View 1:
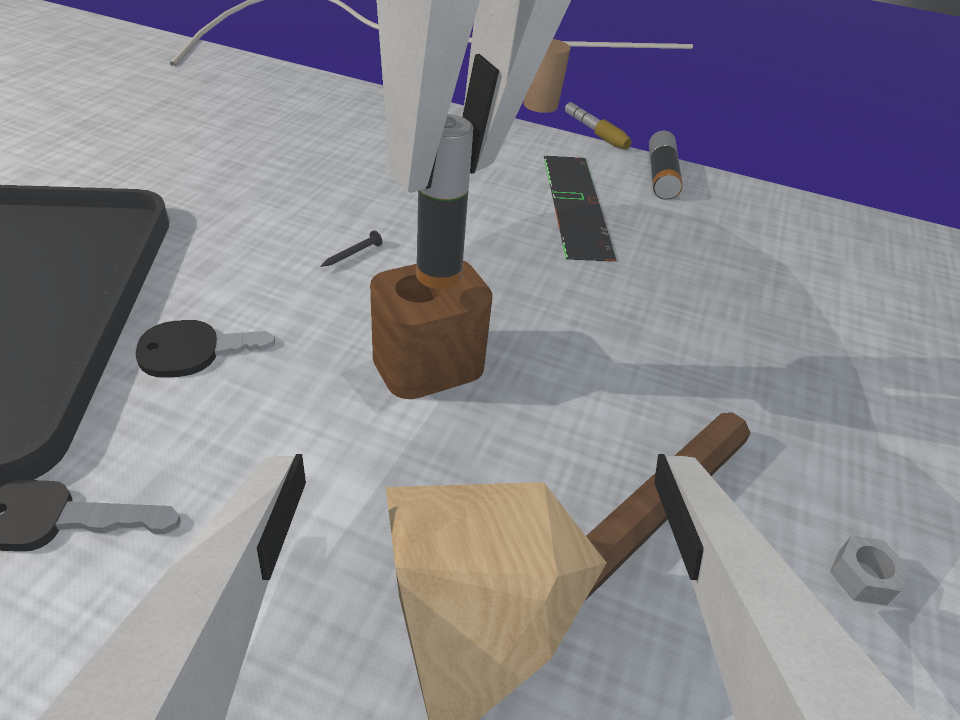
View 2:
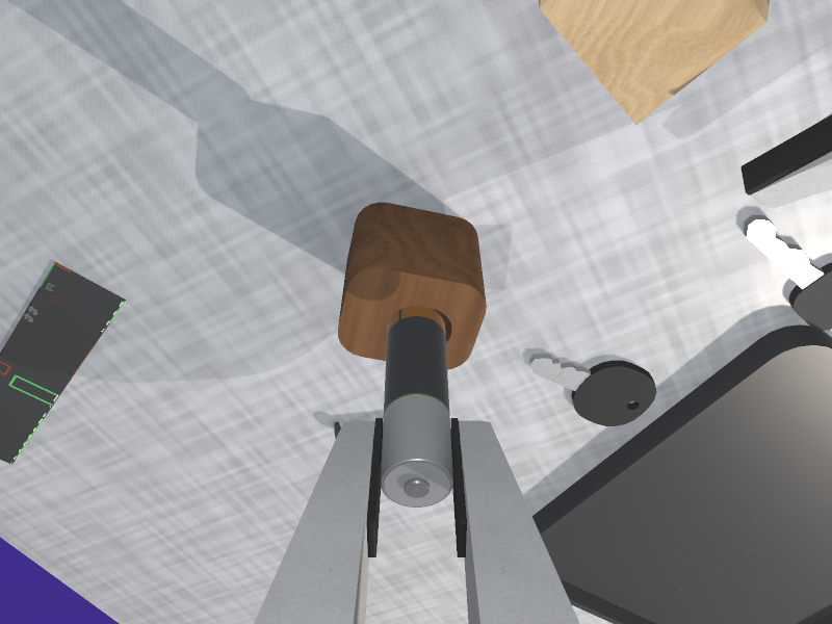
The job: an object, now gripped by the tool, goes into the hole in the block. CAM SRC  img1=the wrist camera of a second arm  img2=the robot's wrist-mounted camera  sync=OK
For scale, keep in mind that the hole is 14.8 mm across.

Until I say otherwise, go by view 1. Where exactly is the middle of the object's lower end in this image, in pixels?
(439, 275)
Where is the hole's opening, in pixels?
(418, 288)
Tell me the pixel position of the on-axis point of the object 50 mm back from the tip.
(446, 124)
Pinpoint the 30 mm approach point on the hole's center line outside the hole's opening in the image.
(419, 208)
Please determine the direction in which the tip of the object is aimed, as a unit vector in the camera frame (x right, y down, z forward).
[-0.08, 0.72, 0.68]
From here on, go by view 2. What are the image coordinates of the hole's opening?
(423, 330)
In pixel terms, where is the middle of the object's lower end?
(416, 327)
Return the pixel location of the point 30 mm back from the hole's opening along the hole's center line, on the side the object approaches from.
(424, 410)
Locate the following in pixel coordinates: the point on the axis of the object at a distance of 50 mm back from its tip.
(416, 485)
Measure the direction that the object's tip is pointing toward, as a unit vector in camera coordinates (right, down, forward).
[0.00, -0.60, 0.80]
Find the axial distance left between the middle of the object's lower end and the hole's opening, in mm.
9.2 mm
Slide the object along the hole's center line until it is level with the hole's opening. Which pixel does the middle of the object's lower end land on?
(416, 305)
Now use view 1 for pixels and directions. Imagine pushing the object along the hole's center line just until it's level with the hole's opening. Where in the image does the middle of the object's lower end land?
(438, 298)
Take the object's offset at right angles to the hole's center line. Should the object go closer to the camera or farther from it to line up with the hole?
Farther
